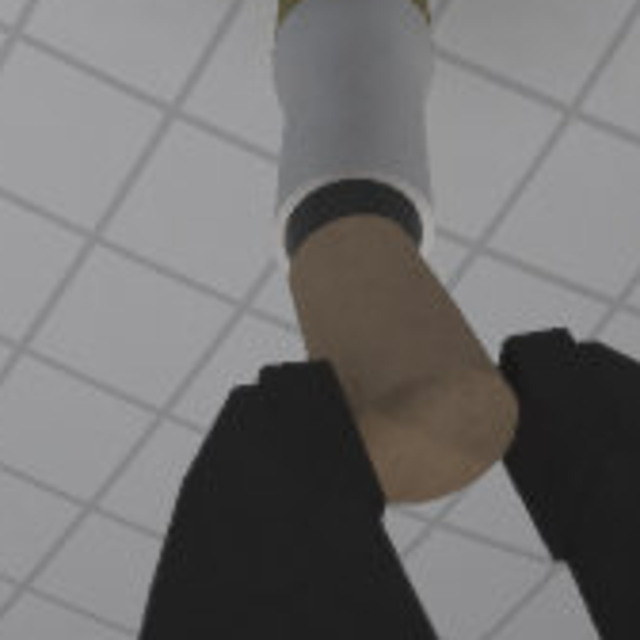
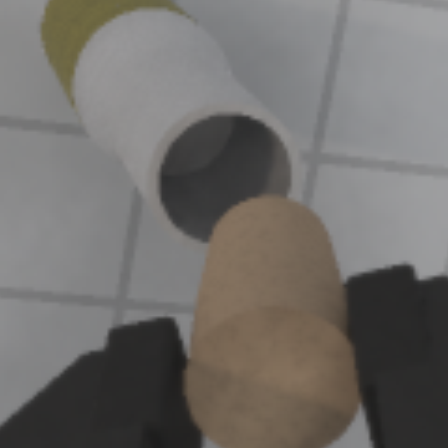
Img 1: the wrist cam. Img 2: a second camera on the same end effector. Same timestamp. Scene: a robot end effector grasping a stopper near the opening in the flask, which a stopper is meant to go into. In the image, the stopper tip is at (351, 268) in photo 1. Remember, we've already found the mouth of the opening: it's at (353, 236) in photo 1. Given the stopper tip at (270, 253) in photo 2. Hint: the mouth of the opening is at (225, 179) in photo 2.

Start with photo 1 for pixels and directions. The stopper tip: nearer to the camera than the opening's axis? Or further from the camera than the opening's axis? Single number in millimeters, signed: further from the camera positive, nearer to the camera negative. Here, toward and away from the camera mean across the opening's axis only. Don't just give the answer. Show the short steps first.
Photo 1: leading end at (351, 268), opening at (353, 236)
Photo 2: leading end at (270, 253), opening at (225, 179)
Let g be the gap along the axis, d the offset away from photo 1's camera, and s the offset to the right in photo 1
s ≈ -0.2 mm
In photo 1 it looks 3.3 mm out along the axis: 0.54 g + 0.84 d = 3.3
In photo 2 it looks 8.9 mm out along the axis: 0.36 g - 0.89 d - 0.27 s = 8.9
Solving: g = 13.2 mm, d = -4.6 mm
Final answer: -4.6

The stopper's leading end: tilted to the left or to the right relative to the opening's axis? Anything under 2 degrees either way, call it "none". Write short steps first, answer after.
Leading end at (351, 268)
20 mm back along its center line: (404, 382)
If it were straight, that would be at (347, 387)
The difference has a component of 56.8 px to the right
At about 11.25 px/mm, that's 56.8 / 11.25 = 5.0 mm
Its tail end leans asin(5.0 / 20) = 14° that way, so its leading end points to the left
Final answer: left
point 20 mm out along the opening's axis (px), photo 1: (351, 341)
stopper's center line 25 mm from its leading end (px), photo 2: (273, 367)
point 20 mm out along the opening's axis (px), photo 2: (270, 236)
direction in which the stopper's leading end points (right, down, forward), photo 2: [0.01, -0.33, 0.95]
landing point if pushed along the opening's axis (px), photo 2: (240, 214)
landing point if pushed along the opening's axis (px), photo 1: (352, 202)

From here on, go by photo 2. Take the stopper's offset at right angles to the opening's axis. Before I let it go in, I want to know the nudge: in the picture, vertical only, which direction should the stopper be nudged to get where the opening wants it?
Up

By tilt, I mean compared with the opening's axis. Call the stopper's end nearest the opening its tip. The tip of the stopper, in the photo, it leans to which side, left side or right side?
right

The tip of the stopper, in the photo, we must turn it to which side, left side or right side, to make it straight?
left
